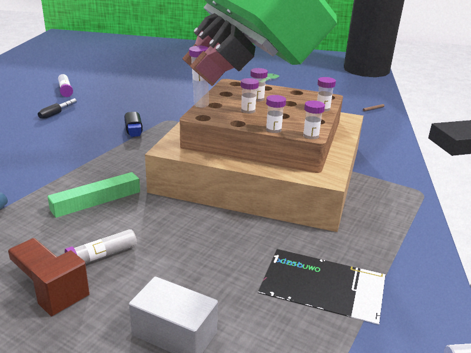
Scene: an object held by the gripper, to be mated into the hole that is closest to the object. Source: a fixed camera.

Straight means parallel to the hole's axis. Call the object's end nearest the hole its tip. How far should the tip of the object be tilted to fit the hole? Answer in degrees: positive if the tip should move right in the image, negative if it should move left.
-3°
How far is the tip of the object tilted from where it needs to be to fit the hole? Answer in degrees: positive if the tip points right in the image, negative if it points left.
+3°
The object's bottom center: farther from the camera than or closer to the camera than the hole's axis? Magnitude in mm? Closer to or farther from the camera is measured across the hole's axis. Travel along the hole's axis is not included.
Can't tell exactly from this view: somewhere between 0.0 mm and 10.0 mm farther. A closer look or another angle would help.
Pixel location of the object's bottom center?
(201, 105)
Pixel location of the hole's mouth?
(203, 118)
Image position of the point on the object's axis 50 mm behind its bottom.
(198, 51)
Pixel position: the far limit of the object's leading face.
(201, 102)
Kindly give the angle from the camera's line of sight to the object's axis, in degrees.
67°
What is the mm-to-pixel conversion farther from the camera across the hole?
0.4
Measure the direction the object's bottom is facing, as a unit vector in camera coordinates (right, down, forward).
[0.02, 0.86, 0.52]
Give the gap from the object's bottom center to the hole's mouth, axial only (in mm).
11.5 mm
